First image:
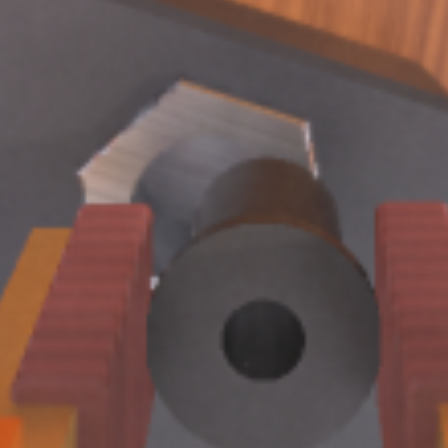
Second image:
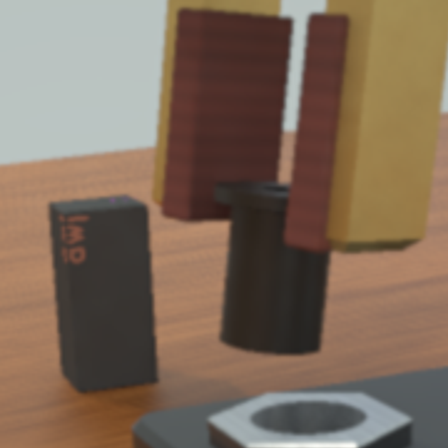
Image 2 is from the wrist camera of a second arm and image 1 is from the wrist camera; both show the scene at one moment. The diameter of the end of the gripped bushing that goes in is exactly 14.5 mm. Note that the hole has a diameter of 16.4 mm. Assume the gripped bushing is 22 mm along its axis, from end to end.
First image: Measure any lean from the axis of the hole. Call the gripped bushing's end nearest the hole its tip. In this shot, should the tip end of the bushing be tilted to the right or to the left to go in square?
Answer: It should be tilted to the left.

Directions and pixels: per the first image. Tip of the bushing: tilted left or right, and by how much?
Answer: Right by 4.5°

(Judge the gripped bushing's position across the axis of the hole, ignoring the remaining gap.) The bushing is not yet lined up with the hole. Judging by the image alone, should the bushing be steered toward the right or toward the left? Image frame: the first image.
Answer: Toward the left

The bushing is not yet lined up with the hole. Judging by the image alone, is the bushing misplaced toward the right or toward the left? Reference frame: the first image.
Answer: Toward the right

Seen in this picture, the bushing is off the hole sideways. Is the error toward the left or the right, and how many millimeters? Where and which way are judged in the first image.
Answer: Toward the right, 6 mm

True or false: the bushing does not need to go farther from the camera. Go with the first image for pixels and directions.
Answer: False

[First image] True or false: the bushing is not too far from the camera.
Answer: True

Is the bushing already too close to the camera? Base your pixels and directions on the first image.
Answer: Yes

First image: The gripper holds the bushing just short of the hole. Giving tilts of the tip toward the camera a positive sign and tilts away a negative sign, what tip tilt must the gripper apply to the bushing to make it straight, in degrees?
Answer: -6.5°

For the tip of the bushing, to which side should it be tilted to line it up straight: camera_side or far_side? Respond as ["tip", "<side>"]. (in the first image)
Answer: ["tip", "far_side"]

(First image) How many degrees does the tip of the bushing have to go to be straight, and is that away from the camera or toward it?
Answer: 6.5°, away from the camera
